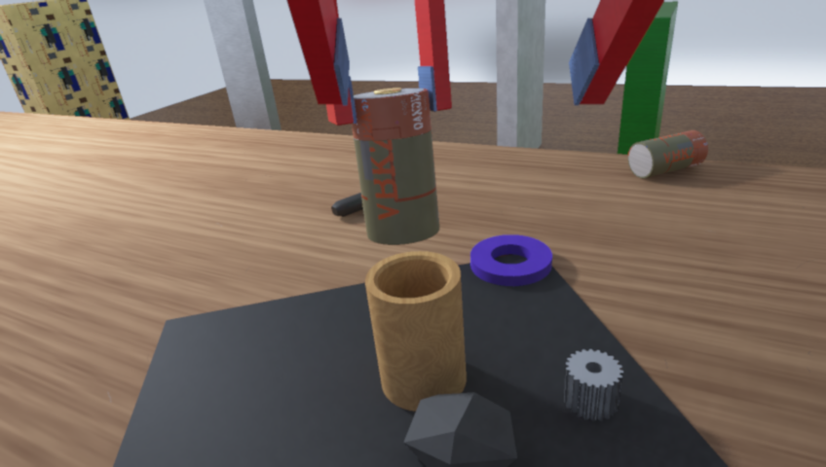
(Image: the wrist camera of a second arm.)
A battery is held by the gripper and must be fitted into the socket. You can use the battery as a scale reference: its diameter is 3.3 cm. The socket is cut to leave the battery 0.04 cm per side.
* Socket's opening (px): (412, 275)
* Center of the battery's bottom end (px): (403, 231)
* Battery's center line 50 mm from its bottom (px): (391, 120)
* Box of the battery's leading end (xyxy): [367, 219, 439, 245]
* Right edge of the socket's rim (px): (448, 271)
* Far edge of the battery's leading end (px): (402, 220)
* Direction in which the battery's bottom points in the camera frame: [0.10, 0.93, 0.35]
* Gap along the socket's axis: 22 mm
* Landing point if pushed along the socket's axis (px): (408, 273)
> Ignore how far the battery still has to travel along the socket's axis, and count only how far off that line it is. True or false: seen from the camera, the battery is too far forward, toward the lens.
False
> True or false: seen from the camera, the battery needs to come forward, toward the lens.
True
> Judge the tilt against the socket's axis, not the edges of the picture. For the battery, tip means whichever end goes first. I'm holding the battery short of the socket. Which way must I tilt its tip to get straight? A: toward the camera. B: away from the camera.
B
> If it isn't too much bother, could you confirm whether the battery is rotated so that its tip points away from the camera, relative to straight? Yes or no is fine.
No
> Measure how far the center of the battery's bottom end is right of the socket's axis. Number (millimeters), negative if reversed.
-2
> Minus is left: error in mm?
-2 mm
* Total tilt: 8°
